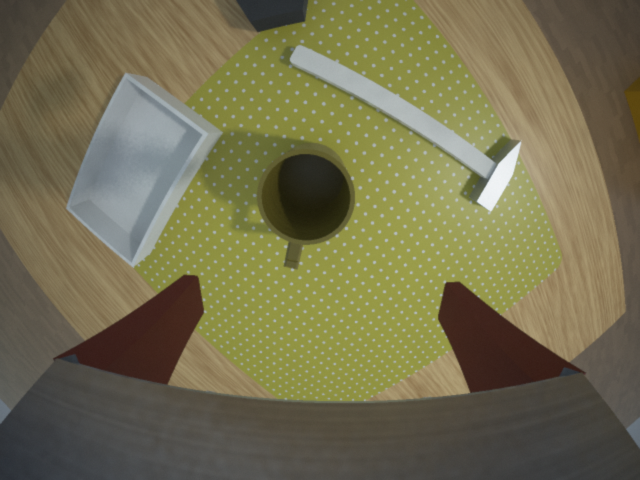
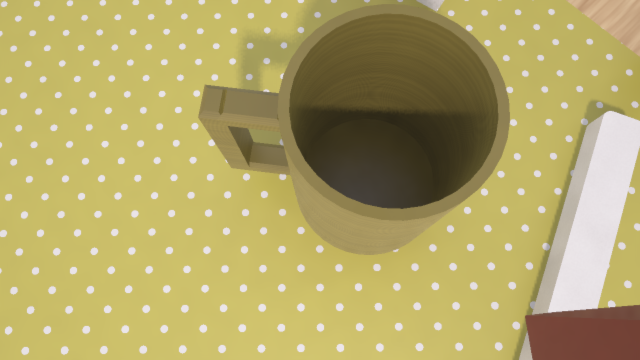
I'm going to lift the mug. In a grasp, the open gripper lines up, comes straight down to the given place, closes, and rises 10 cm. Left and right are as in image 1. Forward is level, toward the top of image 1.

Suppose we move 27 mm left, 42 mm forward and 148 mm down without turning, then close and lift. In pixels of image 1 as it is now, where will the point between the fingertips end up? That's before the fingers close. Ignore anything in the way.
(288, 151)

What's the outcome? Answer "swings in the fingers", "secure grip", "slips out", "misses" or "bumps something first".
slips out

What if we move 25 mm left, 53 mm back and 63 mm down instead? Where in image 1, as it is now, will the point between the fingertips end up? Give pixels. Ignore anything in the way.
(281, 319)

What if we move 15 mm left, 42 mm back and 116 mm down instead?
(302, 267)

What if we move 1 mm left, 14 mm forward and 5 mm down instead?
(319, 259)

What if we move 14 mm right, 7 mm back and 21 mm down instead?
(355, 289)

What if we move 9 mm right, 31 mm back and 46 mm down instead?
(339, 305)

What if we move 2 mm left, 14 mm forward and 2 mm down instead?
(315, 261)

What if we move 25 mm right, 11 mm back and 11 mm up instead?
(391, 340)

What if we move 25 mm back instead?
(321, 352)
